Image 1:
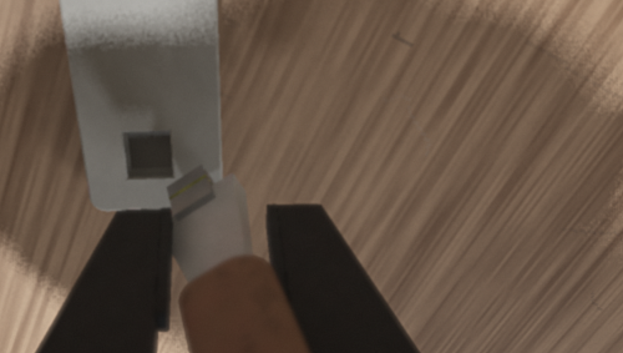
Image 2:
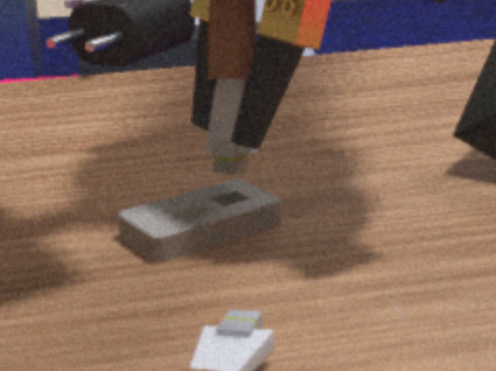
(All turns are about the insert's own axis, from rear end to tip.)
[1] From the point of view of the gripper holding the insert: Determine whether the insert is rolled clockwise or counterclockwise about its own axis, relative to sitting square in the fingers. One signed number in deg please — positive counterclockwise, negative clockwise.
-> 29
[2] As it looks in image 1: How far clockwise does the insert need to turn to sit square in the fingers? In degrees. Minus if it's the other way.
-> 29
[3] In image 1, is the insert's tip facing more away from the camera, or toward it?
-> away
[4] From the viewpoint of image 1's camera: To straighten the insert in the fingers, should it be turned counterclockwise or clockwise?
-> clockwise
